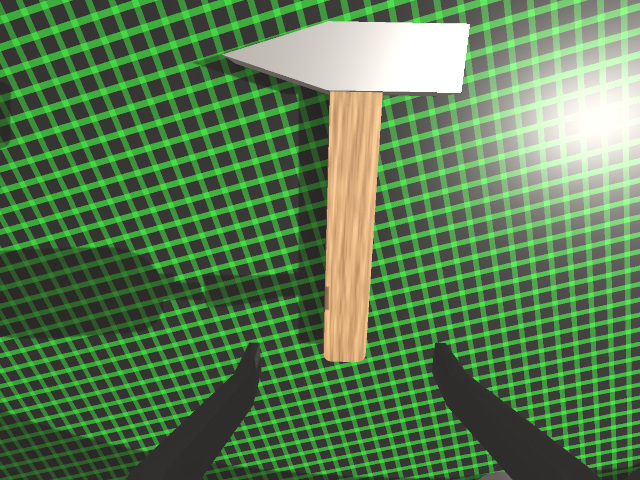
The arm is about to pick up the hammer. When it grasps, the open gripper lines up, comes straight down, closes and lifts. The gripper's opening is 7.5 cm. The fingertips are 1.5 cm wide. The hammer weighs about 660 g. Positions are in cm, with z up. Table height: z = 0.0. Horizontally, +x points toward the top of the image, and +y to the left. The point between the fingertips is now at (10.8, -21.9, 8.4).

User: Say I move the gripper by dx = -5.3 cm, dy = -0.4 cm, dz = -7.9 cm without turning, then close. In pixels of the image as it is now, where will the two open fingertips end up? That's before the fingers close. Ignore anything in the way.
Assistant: (288, 353) and (398, 353)

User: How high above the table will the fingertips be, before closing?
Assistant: 0.5 cm

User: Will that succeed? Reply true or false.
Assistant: false

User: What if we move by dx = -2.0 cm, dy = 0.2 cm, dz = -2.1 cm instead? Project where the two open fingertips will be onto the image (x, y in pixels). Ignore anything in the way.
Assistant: (264, 366) and (413, 366)

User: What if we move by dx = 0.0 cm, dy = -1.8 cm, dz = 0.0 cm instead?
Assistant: (301, 357) and (474, 358)
